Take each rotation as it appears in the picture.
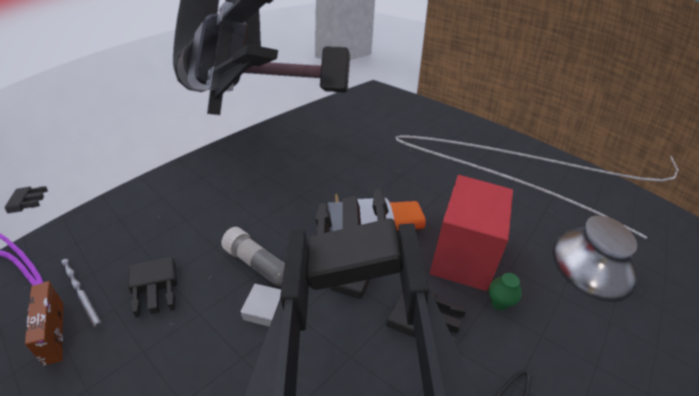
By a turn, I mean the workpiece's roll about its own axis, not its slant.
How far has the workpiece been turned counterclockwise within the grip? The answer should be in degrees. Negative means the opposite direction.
13
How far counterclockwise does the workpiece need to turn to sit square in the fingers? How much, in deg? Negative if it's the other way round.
-13
